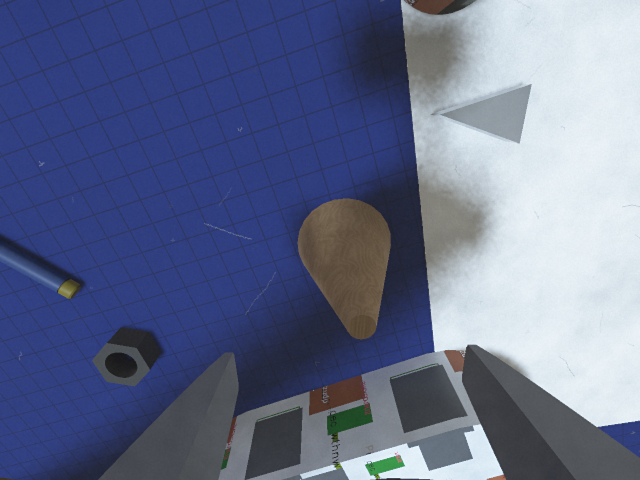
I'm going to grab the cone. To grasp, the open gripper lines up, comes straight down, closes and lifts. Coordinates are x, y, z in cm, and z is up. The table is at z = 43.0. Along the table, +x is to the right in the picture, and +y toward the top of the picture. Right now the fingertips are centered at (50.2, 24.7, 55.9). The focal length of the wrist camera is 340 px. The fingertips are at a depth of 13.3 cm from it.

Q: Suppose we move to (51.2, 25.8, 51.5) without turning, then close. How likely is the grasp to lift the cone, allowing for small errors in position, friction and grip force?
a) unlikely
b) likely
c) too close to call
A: c

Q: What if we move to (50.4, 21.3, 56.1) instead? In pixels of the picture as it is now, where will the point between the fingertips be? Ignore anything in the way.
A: (354, 434)

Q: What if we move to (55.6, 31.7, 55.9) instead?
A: (527, 186)
